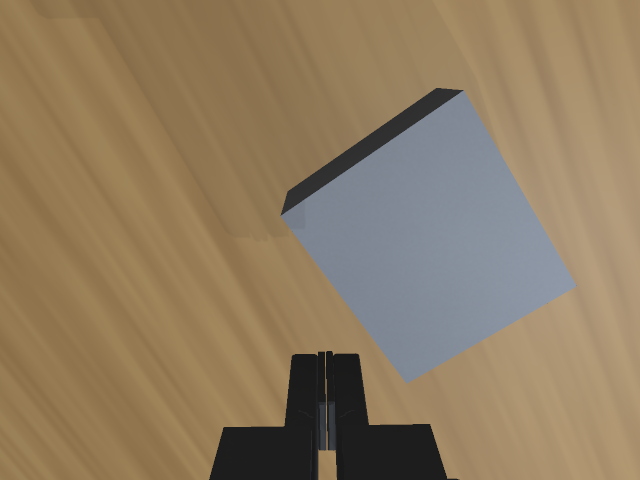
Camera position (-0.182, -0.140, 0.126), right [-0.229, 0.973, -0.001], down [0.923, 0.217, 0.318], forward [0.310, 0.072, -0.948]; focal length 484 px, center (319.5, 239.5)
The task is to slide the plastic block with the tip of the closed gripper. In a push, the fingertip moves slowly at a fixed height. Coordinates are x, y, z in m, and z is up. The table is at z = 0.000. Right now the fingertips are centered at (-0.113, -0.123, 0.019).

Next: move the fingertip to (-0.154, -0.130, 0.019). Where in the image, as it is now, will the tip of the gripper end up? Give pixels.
(337, 217)

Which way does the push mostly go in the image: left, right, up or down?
up

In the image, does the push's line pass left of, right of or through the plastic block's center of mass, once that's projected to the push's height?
Left of it

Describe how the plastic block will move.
It slides, and turns clockwise by about 25° (seen from above).
